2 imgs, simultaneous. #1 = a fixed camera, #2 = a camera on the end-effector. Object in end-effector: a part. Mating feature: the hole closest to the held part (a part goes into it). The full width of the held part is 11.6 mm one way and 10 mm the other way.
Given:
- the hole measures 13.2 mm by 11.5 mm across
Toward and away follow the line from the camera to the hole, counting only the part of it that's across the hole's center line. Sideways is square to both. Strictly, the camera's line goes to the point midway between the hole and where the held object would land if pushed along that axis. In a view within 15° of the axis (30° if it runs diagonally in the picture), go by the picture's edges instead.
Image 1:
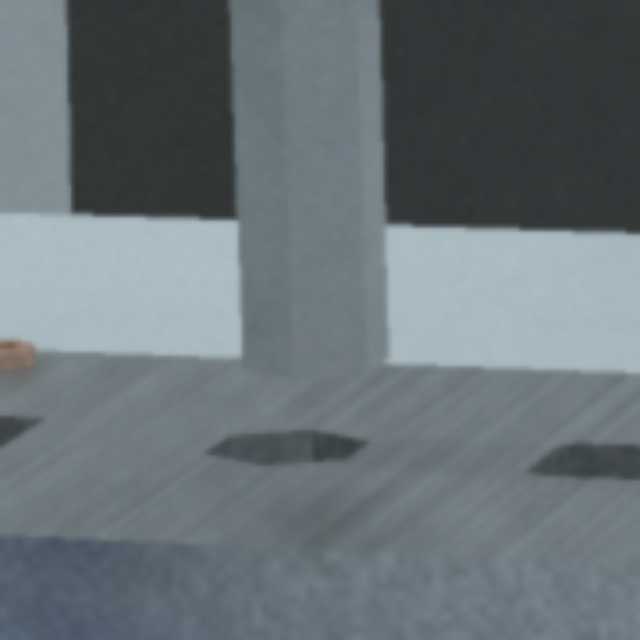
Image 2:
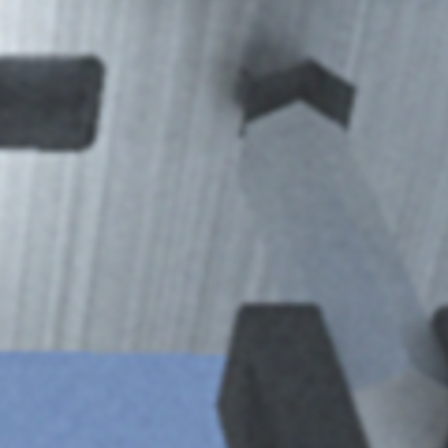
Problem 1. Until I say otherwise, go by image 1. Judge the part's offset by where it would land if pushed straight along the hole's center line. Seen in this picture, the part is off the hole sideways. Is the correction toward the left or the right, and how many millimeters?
Toward the left, 2.3 mm
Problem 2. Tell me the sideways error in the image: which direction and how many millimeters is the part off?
Right, 2.3 mm
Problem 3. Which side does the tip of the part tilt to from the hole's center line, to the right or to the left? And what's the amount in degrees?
Right, 1 degree
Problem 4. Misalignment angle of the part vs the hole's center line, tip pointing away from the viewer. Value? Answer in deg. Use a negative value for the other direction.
0
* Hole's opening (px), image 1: [287, 447]
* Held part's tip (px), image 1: [316, 364]
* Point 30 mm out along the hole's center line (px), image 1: [282, 64]
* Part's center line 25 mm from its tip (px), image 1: [305, 43]
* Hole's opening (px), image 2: [298, 112]
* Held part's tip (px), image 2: [289, 151]
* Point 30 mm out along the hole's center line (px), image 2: [369, 299]
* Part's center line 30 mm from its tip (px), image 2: [368, 350]
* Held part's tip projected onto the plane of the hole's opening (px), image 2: [275, 114]
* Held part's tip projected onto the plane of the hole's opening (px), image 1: [317, 447]
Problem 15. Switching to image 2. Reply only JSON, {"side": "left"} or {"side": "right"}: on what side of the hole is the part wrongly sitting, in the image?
{"side": "left"}
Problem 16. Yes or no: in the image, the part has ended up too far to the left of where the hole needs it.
Yes
